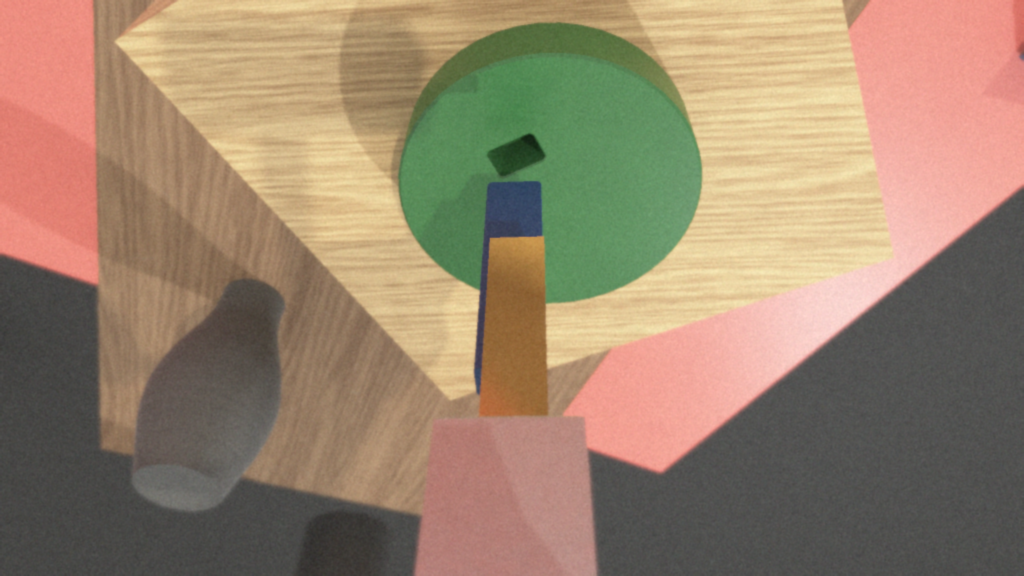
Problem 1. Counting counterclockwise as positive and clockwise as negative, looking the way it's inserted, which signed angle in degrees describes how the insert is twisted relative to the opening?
-25°
